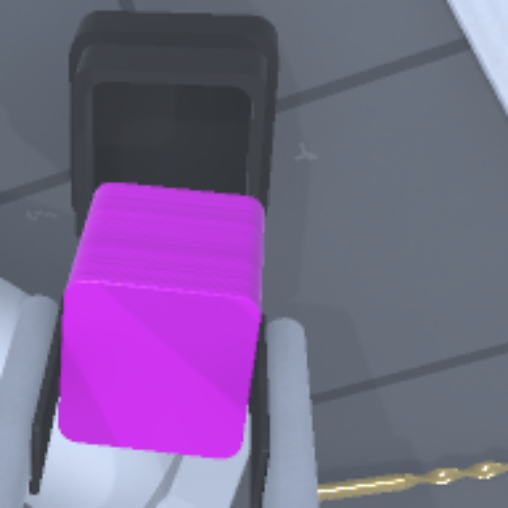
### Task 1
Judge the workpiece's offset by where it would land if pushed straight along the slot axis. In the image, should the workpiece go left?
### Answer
Yes
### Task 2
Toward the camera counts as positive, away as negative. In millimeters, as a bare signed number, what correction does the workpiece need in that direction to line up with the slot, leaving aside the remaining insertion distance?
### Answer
5.9
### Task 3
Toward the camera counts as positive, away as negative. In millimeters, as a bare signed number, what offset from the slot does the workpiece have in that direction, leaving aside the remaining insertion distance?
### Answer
-5.9
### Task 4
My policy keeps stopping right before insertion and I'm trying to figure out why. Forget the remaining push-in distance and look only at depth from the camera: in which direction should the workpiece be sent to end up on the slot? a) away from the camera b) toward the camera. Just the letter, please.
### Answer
b
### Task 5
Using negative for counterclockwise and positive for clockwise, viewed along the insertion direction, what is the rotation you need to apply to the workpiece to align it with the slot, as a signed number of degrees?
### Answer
-3°
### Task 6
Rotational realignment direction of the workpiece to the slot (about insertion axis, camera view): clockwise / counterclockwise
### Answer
counterclockwise
